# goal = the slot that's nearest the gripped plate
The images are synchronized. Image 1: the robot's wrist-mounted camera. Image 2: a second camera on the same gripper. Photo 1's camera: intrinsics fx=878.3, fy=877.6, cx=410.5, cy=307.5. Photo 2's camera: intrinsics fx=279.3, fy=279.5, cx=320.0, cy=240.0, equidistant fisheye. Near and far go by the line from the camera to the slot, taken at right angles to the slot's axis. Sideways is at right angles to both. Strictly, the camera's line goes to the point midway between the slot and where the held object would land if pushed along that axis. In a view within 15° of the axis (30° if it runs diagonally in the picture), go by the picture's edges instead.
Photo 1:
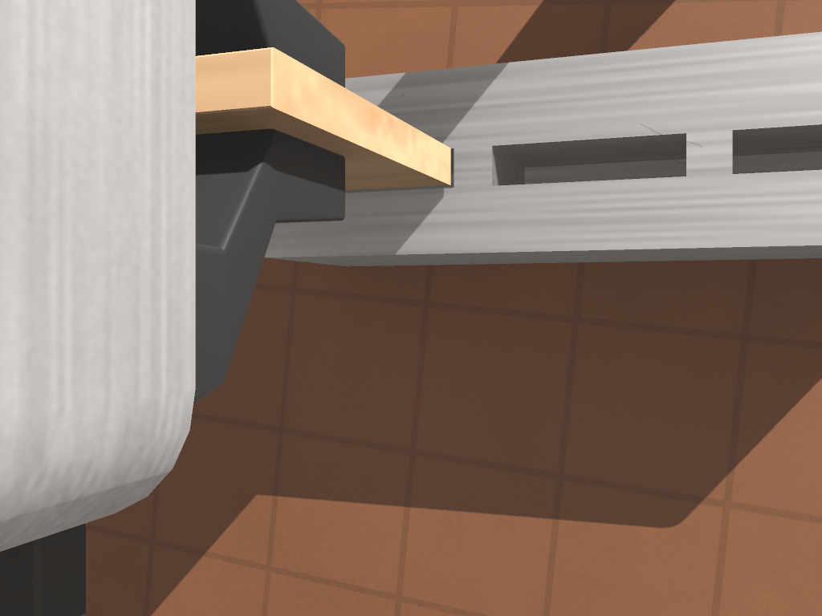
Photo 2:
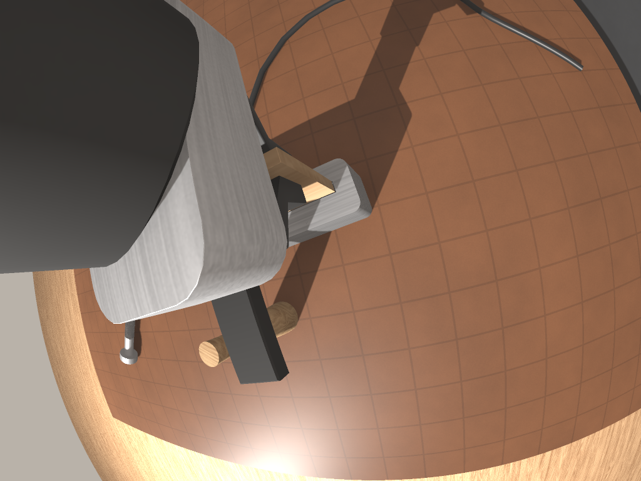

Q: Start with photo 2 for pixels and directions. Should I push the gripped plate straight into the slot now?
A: Yes. It's lined up and straight, so push it straight in.
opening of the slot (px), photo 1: (369, 172)
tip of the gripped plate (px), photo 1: (367, 171)
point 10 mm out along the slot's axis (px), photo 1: (345, 163)
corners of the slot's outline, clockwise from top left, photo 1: (290, 158), (453, 148), (453, 187), (290, 195)
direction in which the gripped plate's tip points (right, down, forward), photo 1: [0.34, 0.00, 0.94]
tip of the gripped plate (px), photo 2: (308, 197)
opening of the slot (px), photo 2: (309, 197)
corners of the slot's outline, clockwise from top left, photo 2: (283, 202), (332, 180), (336, 192), (287, 212)
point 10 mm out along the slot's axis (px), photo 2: (301, 194)
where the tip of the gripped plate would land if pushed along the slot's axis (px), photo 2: (309, 197)
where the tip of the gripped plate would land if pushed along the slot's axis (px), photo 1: (369, 172)
